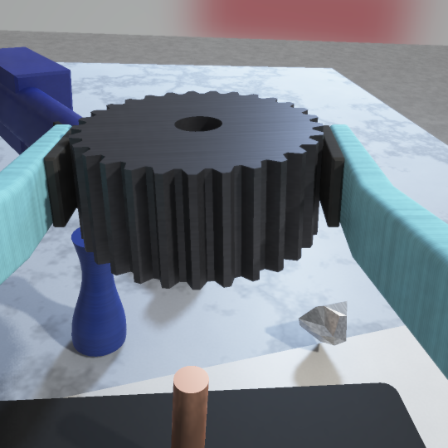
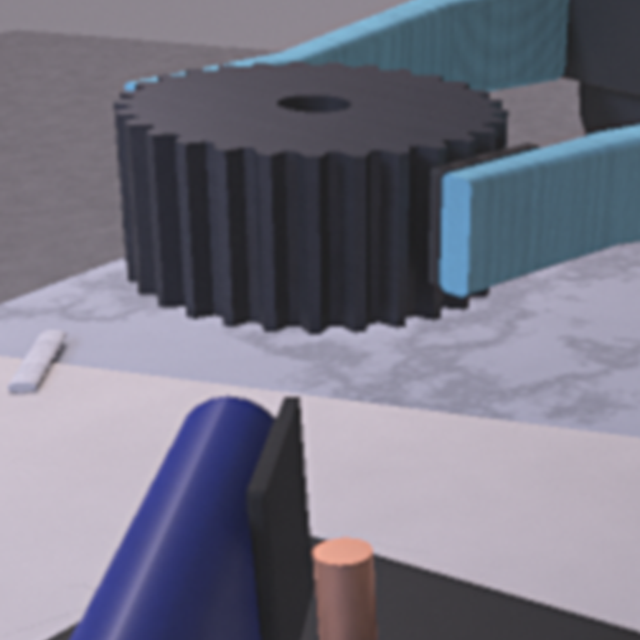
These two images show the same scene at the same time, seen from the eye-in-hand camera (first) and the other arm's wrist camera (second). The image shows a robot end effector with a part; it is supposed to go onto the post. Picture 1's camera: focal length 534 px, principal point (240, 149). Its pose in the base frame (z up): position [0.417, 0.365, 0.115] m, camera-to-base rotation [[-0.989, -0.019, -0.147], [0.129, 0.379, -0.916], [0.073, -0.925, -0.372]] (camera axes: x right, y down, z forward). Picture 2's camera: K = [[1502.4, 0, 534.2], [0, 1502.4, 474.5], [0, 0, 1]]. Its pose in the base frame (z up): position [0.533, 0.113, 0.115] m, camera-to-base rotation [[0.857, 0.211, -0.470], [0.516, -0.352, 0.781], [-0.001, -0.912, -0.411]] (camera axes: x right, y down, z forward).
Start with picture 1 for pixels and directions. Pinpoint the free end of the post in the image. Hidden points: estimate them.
(191, 379)

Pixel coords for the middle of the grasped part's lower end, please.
(201, 219)

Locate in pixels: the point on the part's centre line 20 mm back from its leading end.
(198, 131)

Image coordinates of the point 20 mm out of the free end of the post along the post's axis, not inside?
(194, 311)

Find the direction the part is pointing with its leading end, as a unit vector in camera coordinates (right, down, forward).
[0.00, 0.93, 0.37]

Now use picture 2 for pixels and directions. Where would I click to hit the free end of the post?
(343, 550)

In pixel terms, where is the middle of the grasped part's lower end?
(316, 265)

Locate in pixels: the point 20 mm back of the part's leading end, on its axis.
(314, 116)

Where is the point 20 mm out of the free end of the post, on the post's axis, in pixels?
(335, 424)

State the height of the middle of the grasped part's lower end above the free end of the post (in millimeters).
43.4 mm

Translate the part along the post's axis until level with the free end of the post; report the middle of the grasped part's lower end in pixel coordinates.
(334, 553)

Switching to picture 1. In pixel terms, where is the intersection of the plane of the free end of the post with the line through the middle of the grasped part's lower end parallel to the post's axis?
(193, 374)

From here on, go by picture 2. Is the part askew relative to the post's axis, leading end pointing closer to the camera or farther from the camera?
Farther

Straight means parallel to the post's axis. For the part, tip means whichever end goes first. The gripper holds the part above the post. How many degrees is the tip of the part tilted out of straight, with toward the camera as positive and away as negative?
-3°

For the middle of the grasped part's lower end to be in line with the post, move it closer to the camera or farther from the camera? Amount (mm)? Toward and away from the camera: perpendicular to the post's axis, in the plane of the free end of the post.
Farther, 0.7 mm

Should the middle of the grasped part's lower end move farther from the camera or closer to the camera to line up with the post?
Farther

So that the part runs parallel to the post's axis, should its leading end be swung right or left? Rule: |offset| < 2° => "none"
Right

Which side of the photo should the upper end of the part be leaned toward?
The left.
